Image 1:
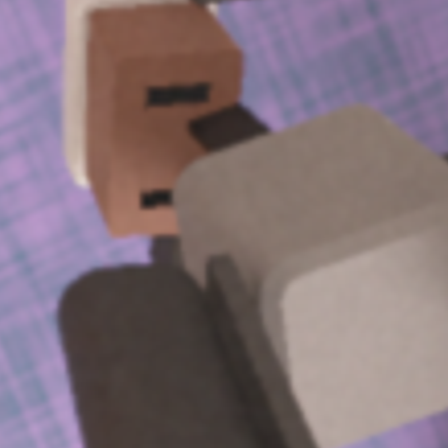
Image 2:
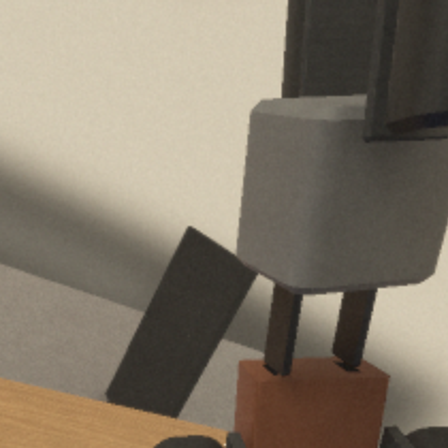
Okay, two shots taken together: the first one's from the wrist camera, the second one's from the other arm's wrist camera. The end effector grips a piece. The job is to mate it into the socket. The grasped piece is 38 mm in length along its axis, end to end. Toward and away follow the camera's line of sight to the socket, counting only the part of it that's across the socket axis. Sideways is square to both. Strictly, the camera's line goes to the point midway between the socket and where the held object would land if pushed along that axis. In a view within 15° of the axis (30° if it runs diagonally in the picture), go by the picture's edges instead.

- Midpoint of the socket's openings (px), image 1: (173, 147)
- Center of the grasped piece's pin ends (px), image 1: (220, 165)
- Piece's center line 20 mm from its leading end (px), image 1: (301, 247)
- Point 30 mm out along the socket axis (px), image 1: (248, 282)
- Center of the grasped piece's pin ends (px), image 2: (311, 365)
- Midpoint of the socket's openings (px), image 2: (310, 368)
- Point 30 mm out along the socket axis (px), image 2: (332, 177)
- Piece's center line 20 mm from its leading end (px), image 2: (333, 239)
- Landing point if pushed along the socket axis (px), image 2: (309, 376)
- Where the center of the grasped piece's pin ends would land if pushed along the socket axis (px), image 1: (216, 158)
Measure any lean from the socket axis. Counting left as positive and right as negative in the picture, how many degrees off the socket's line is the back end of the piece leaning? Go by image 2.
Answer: -3°
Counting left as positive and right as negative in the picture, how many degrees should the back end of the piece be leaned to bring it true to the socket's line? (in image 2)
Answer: 3°
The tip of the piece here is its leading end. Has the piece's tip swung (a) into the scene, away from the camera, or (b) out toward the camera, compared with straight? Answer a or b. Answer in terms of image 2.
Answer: a
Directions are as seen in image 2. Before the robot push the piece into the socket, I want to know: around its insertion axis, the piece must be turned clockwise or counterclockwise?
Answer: Clockwise
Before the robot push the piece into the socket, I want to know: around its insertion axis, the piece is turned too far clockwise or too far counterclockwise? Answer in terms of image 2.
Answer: Too far counterclockwise
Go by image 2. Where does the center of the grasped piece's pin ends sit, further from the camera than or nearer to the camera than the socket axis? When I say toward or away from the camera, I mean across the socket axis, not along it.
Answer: Nearer
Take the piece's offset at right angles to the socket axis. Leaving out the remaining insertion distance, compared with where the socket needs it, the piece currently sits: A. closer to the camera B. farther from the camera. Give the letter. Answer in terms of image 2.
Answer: A
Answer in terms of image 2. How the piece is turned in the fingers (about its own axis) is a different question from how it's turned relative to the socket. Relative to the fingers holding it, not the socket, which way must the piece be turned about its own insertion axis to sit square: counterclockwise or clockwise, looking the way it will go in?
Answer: Clockwise
